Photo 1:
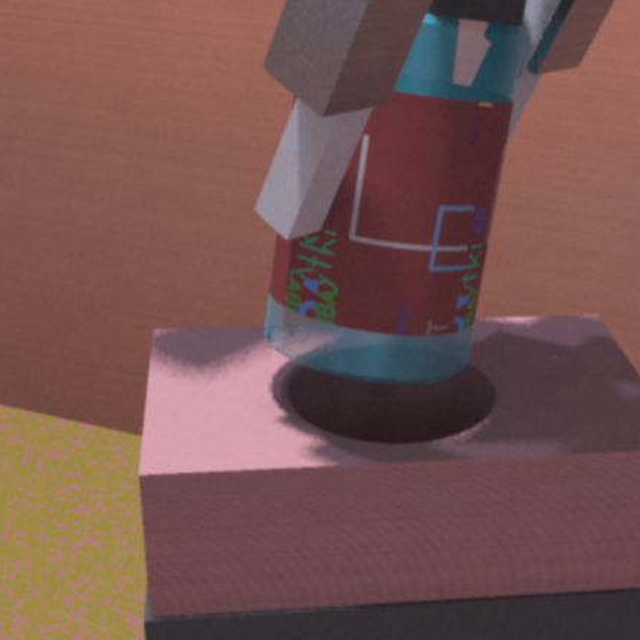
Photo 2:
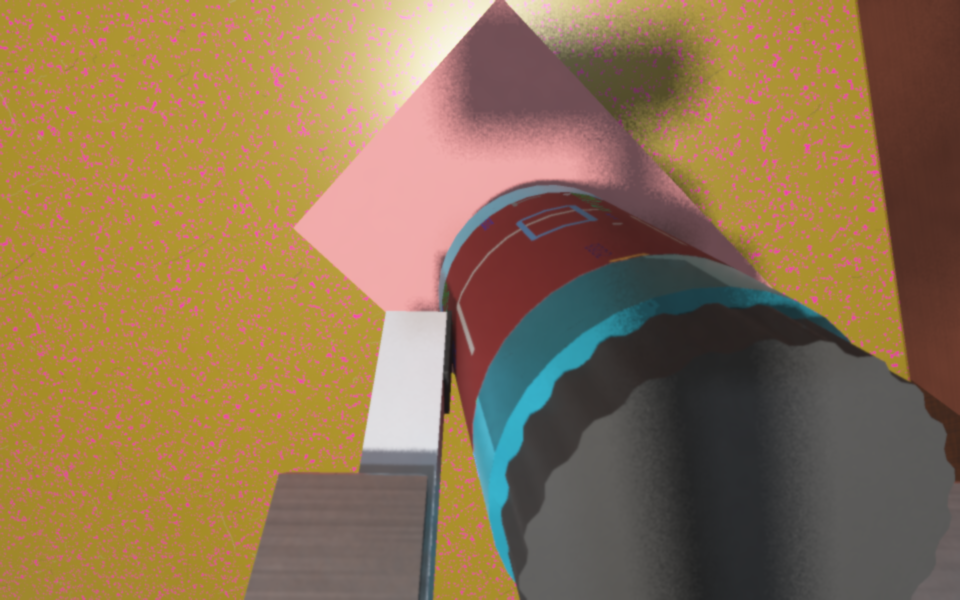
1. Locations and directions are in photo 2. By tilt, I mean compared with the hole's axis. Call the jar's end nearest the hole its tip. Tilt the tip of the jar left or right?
Right

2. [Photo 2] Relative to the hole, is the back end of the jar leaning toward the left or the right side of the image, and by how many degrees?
Toward the right side, 11 degrees

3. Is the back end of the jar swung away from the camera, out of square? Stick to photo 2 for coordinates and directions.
Yes

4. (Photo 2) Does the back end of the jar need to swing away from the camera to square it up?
No

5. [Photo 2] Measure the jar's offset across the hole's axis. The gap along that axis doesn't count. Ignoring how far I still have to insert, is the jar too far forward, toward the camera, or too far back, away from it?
It's too far forward.

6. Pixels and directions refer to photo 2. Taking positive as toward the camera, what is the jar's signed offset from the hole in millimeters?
+7.2 mm

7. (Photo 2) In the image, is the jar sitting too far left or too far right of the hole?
Left

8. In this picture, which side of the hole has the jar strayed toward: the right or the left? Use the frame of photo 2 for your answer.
It has strayed toward the left.

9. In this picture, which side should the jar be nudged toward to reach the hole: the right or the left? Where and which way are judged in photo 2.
It should be nudged toward the right.
